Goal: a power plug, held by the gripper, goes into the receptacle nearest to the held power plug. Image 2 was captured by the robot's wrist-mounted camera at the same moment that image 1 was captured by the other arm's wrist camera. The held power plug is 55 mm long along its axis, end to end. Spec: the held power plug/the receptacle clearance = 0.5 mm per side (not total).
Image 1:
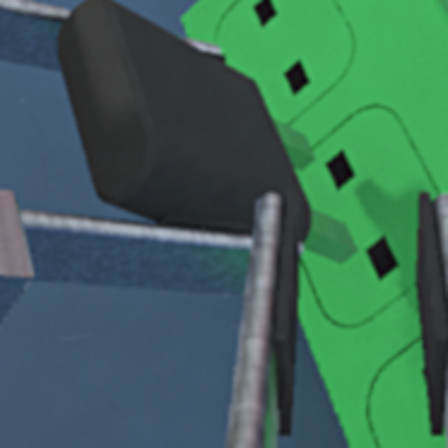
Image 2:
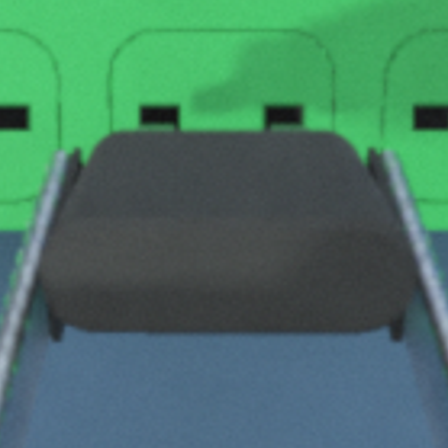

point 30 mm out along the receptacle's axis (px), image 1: (258, 163)
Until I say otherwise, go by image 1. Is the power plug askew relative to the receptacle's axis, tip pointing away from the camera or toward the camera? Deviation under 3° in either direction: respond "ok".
ok
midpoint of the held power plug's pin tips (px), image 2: (222, 136)
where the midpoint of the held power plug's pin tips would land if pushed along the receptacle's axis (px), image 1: (358, 213)
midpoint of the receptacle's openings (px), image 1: (360, 212)
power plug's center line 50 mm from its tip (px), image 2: (227, 259)
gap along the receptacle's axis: 10.8 mm
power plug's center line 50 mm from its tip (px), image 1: (124, 102)
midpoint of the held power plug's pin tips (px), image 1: (324, 197)
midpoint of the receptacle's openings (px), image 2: (221, 117)
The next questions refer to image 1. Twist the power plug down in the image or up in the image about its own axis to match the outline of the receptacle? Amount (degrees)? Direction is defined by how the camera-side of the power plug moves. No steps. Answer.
0°
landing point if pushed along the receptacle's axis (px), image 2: (221, 120)
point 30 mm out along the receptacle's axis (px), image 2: (224, 169)
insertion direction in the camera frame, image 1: [0.59, 0.36, 0.72]
